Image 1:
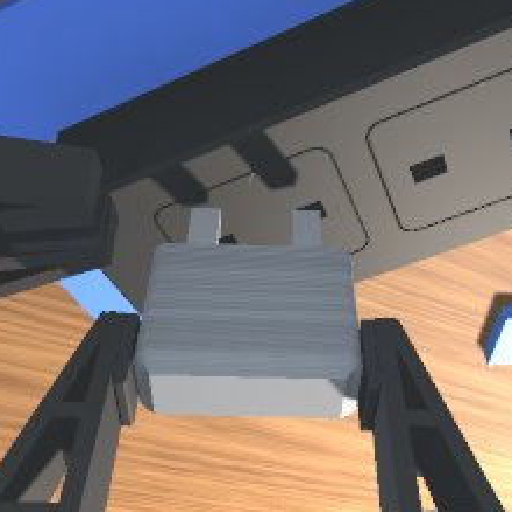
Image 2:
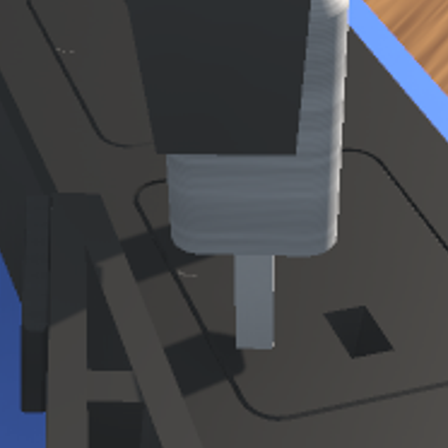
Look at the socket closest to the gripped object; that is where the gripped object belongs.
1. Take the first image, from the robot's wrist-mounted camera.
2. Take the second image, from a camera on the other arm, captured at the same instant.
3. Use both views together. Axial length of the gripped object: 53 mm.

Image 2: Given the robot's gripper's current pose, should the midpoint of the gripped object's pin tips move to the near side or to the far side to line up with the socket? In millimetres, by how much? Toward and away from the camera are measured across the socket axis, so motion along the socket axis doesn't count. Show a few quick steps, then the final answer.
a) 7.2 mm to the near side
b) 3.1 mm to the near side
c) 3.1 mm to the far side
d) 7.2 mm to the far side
Image 2: leading end at [257, 258], socket at [317, 269]
Image 1: leading end at [255, 215], socket at [264, 230]
Let g be the gap along the axis, d the offset away from image 2's camera, and s the offset to the right in image 2
s ≈ -7.1 mm
In image 2 it looks 0.0 mm out along the axis: 0.76 g + 0.65 d + 0.02 s = 0.0
In image 1 it looks -1.5 mm across the axis (right is positive): 0.98 d - 0.21 s = -1.5
Solving: g = 2.8 mm, d = -3.1 mm
Answer: c
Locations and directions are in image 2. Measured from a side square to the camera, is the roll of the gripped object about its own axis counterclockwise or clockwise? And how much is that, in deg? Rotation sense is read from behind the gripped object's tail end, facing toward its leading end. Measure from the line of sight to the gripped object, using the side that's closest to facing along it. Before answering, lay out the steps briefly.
Across its leading end, its midline runs from [240, 258] to [275, 259]
Square to the camera, that would run from [240, 258] to [275, 258]
So it's rolled about 2° clockwise
Answer: clockwise, 2°
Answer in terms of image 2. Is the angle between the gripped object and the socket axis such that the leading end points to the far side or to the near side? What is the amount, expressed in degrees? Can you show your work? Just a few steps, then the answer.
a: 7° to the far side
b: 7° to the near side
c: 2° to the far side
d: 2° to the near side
Leading end at [257, 258]
10 mm back along its center line: [257, 198]
If it were straight, that would be at [267, 192]
The difference has a component of 6.4 px to the near side
At about 5.43 px/mm, that's 6.4 / 5.43 = 1.2 mm
Its tail end leans asin(1.2 / 10) = 7° that way, so its leading end points to the far side
Answer: a
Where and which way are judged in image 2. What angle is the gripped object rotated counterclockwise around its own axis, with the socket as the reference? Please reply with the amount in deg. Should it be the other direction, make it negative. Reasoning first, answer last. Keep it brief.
Across its leading end, its midline runs from [240, 258] to [275, 259]
Matched to the socket, that would run from [242, 263] to [273, 254]
So it's rolled about 24° clockwise
Answer: -24
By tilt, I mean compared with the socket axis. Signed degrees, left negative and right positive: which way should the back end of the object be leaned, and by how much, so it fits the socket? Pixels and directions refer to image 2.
+5°
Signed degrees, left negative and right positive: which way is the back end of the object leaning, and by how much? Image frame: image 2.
-5°
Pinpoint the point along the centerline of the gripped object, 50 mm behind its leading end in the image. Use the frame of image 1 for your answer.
[248, 384]
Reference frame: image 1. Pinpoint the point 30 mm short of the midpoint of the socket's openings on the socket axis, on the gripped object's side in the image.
[277, 329]
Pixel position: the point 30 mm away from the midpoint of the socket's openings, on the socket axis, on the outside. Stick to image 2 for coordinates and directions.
[356, 59]
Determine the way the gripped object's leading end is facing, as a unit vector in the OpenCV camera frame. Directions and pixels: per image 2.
[0.10, 0.71, 0.70]
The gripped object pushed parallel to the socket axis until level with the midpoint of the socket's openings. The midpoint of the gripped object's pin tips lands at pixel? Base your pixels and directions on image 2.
[255, 276]
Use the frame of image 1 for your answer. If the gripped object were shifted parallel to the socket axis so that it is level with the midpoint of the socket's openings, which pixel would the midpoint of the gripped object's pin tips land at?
[254, 206]
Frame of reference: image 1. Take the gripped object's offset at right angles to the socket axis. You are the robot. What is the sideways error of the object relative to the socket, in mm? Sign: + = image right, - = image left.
-1.6 mm
